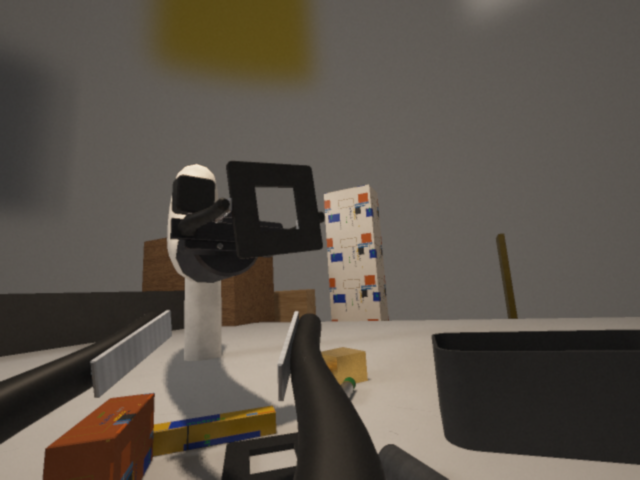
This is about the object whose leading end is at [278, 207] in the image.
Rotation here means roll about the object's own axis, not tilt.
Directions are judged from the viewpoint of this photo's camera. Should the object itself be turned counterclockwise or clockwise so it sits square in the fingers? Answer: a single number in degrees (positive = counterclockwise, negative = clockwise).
-8
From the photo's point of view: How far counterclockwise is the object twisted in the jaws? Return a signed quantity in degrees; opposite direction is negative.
8
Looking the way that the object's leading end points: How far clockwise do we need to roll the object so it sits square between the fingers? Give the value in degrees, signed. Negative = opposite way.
-8
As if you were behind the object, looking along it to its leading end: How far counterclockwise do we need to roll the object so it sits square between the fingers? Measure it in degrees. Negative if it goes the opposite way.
8
